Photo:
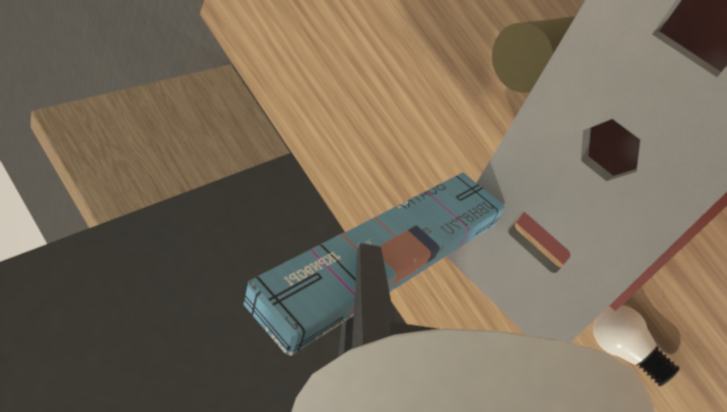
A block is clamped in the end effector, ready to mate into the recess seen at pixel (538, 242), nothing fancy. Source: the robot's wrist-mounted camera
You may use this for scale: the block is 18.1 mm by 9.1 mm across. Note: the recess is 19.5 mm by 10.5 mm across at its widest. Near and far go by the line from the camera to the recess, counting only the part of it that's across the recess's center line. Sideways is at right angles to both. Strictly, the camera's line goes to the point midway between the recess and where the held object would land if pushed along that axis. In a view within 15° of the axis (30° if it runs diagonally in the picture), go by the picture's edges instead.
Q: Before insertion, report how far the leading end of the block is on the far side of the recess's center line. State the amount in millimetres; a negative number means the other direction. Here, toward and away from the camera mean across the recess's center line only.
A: 8.7
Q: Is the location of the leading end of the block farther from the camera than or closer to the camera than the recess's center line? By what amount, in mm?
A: Farther, 8.7 mm
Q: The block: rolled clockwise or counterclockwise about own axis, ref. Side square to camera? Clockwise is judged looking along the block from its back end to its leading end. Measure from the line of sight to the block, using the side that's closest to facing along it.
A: Counterclockwise
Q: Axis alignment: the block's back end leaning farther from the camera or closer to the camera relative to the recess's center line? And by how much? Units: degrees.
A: Closer, 1°
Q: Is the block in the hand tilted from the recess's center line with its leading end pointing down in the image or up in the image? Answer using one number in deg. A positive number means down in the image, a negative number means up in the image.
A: 0
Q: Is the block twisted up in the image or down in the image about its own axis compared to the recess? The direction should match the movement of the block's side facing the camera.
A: Up
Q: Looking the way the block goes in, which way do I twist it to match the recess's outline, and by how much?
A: Clockwise, 3°
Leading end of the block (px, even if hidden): (479, 197)
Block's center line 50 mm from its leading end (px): (369, 260)
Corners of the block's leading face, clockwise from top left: (464, 174), (503, 205), (494, 221), (456, 190)
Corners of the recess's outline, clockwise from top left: (521, 208), (573, 254), (554, 275), (505, 231)
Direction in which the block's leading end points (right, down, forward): [0.70, -0.34, 0.63]
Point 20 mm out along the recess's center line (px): (500, 270)
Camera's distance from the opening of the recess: 18.5 cm
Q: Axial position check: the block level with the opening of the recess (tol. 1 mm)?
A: Yes
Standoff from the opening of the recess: 0.2 mm
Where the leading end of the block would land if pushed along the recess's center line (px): (479, 197)
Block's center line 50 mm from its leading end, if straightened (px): (369, 262)
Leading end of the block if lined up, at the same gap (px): (537, 242)
